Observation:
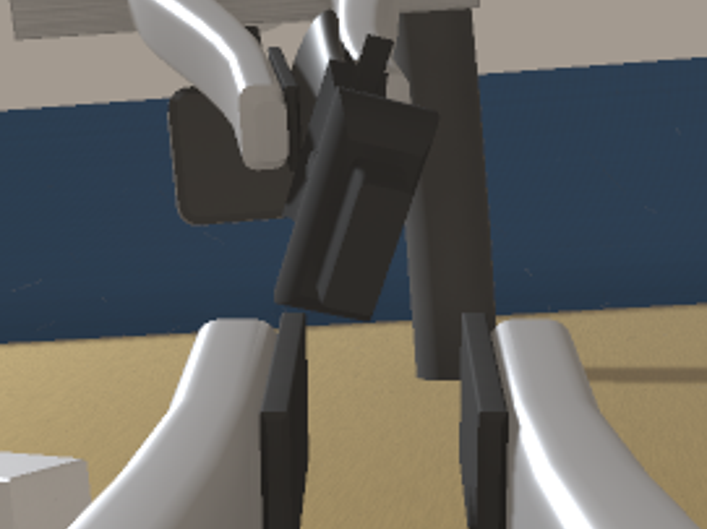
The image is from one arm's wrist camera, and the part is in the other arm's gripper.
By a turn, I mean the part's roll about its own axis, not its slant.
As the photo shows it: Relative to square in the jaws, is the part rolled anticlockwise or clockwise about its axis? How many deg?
Clockwise, 18 degrees
